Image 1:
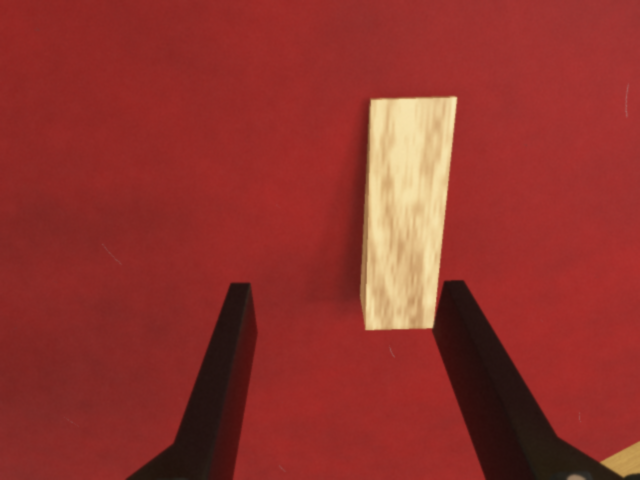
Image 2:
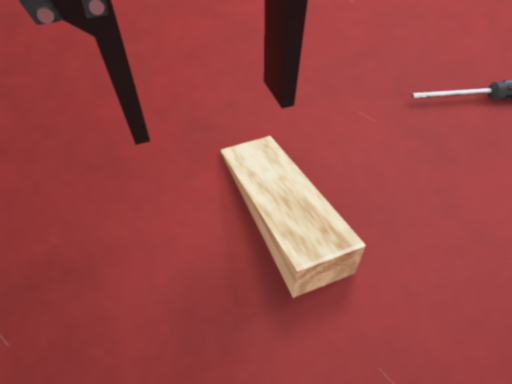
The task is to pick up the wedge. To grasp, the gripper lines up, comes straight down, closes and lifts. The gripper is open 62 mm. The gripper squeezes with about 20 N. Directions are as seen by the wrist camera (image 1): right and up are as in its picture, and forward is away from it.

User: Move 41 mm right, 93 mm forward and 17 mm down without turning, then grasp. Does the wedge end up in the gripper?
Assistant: Yes
